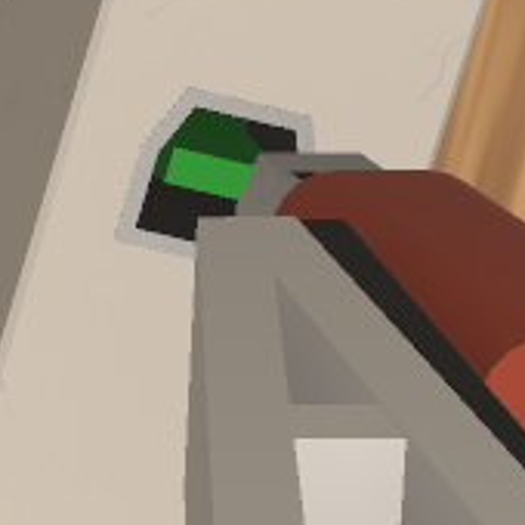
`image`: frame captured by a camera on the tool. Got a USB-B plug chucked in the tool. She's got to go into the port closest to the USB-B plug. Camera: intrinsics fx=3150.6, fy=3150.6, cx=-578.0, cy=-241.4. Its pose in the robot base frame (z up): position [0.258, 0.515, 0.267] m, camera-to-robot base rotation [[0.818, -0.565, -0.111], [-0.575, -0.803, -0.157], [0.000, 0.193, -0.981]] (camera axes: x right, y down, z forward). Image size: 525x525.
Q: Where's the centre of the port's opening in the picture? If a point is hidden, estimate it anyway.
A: [225, 181]
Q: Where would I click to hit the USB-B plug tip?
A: [307, 217]
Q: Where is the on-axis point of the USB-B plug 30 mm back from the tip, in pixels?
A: [498, 374]
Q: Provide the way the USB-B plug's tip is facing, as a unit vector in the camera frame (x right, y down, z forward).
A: [-0.01, -0.09, 1.00]
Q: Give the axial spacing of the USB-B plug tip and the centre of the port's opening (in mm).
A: 8.7 mm
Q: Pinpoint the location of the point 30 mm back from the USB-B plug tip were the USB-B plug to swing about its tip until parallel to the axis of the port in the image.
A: [487, 437]
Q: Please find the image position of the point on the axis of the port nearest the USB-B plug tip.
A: [264, 232]
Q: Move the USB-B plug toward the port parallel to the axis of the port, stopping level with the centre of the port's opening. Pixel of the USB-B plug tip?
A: [265, 167]
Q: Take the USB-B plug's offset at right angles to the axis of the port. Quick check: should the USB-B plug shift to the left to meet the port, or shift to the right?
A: It should shift to the left.
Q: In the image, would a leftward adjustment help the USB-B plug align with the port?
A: Yes
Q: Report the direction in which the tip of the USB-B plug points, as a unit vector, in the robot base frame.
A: [-0.07, -0.07, -0.99]
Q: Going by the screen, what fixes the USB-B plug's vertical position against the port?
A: Bring it lower
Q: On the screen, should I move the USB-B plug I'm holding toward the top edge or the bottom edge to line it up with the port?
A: bottom
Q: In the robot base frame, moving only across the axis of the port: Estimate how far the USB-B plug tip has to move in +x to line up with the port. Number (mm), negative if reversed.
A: -2.4
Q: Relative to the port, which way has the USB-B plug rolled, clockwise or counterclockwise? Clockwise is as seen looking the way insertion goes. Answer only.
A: Counterclockwise
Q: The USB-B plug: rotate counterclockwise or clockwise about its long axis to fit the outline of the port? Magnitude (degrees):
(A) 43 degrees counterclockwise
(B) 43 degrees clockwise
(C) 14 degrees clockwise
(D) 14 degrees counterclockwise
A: C
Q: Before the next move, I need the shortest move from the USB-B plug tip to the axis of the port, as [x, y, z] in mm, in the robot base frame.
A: [-2.4, 0.6, 0.0]
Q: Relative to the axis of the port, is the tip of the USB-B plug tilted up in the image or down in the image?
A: Down
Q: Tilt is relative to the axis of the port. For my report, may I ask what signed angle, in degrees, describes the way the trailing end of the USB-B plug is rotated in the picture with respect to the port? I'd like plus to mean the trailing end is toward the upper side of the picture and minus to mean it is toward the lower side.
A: +6°
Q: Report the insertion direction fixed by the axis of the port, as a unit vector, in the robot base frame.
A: [0.00, 0.00, -1.00]
